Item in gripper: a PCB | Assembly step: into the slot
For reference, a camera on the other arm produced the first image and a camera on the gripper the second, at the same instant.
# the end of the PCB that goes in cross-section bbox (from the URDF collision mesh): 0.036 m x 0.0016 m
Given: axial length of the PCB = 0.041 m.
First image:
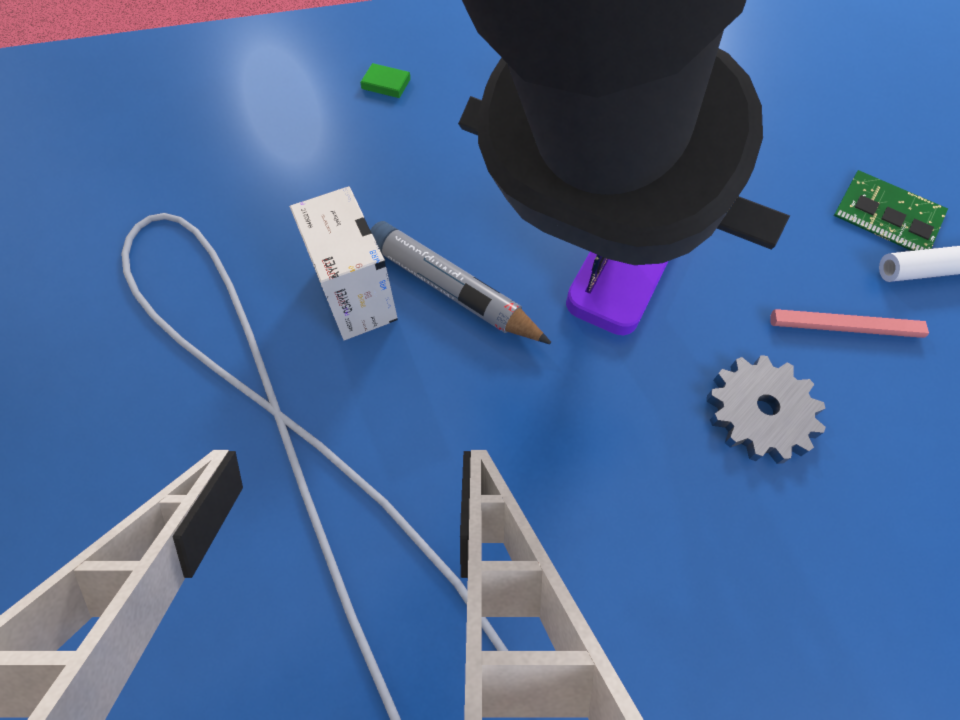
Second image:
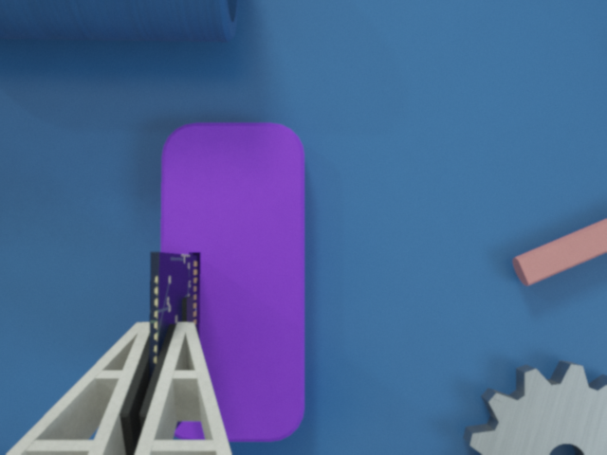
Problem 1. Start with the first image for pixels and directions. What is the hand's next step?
It's lined up and straight, so push it straight in.
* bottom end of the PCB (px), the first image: (603, 262)
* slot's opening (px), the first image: (602, 264)
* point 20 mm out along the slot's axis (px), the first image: (611, 237)
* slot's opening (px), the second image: (193, 327)
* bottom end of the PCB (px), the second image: (192, 329)
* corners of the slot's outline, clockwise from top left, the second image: (188, 252), (200, 252), (199, 404), (187, 404)
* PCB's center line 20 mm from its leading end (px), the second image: (176, 338)
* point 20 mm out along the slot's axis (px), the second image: (178, 336)
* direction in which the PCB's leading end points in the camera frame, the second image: [0.00, 0.06, 1.00]
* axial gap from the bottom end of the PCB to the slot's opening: 1.5 mm
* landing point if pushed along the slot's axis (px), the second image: (194, 329)
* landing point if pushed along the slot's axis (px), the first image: (602, 264)
